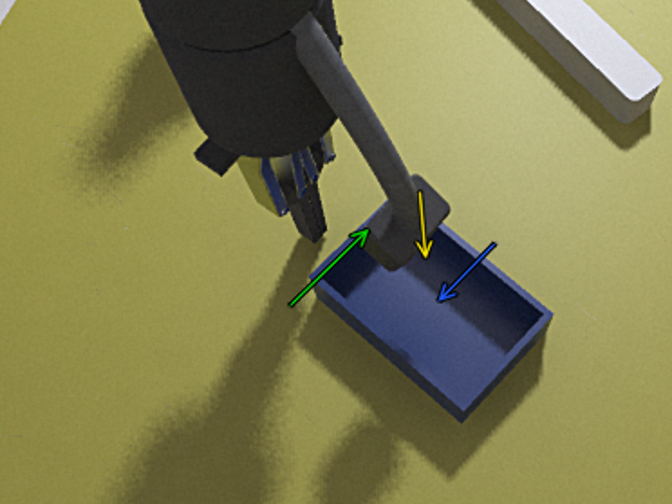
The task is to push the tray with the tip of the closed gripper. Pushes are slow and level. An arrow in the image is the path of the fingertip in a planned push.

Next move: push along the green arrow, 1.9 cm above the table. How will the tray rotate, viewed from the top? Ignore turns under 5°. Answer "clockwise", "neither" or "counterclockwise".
clockwise
